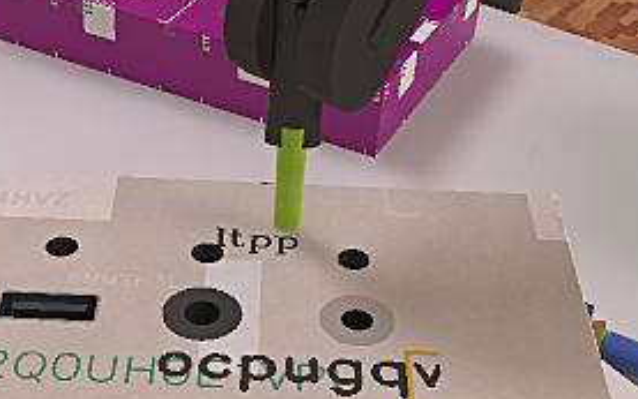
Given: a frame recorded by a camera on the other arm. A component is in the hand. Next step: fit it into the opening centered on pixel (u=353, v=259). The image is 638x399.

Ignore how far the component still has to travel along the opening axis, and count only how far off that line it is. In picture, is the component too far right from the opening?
No
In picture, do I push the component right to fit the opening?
Yes
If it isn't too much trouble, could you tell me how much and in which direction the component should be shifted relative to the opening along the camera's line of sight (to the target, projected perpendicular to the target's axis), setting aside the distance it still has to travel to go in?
4.7 mm toward the camera
